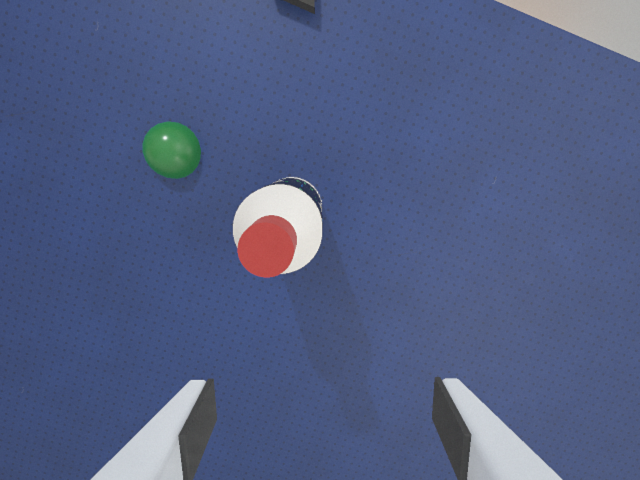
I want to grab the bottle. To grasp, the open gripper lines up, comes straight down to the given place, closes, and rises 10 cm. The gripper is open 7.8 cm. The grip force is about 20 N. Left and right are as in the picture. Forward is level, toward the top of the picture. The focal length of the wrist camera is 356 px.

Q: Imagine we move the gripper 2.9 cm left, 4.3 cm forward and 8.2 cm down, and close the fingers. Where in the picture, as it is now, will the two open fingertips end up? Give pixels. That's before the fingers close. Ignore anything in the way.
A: (202, 234) and (341, 233)

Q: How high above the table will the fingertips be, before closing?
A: 13.5 cm

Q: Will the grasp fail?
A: No.

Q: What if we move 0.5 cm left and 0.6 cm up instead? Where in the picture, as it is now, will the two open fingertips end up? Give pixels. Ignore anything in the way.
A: (197, 409) and (424, 408)

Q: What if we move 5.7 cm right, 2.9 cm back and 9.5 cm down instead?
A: (351, 341) and (474, 340)

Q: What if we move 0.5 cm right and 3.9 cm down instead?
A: (251, 344) and (418, 343)

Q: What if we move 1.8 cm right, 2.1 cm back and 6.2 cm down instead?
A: (284, 357) and (428, 356)

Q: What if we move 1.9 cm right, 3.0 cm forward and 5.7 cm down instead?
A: (283, 271) and (440, 269)

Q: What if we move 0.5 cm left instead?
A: (202, 398) and (419, 397)

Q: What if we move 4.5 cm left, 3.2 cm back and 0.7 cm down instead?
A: (115, 457) and (309, 456)

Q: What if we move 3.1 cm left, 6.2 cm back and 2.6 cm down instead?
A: (175, 476) and (340, 476)
